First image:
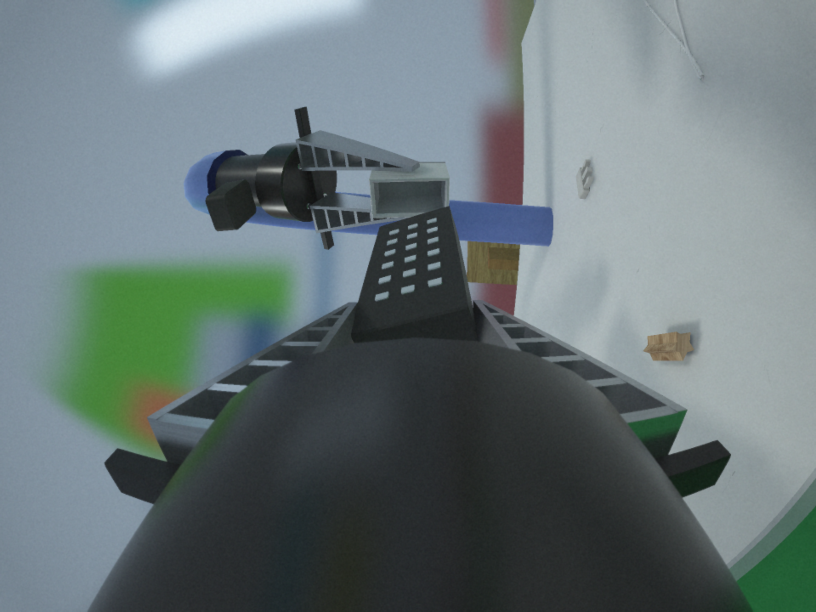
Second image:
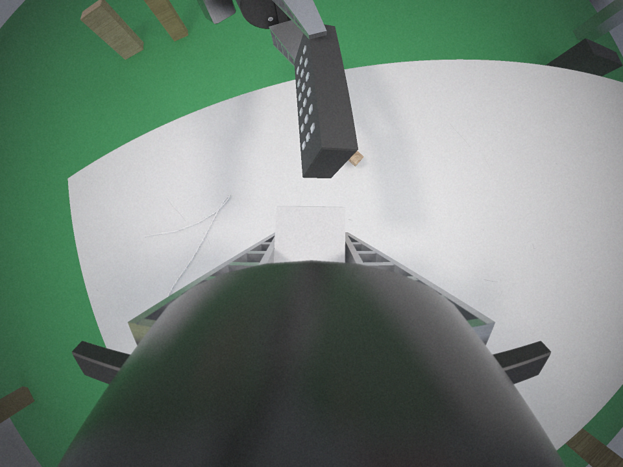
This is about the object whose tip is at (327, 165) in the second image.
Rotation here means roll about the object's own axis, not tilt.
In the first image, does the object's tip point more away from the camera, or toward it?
Away

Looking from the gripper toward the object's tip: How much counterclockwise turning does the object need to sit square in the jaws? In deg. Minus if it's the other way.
-17.3
